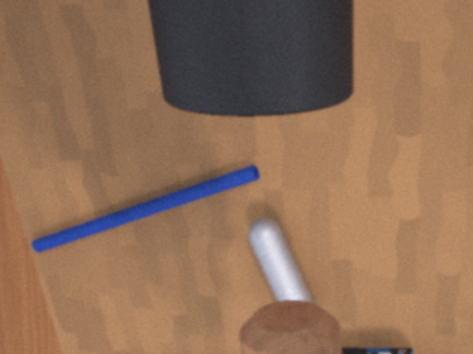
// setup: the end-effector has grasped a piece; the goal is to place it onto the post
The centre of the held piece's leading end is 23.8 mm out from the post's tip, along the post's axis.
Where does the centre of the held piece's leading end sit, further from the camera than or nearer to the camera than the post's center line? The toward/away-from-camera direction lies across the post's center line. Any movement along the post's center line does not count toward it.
further

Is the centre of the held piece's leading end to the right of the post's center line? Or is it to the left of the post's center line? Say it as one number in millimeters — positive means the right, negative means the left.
-1.1

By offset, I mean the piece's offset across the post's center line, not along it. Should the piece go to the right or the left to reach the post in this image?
The right
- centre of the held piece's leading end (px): (259, 95)
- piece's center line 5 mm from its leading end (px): (255, 41)
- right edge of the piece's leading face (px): (352, 92)
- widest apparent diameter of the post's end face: 70 px
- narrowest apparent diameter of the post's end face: 32 px
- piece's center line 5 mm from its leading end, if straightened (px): (254, 41)
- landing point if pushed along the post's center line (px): (278, 300)
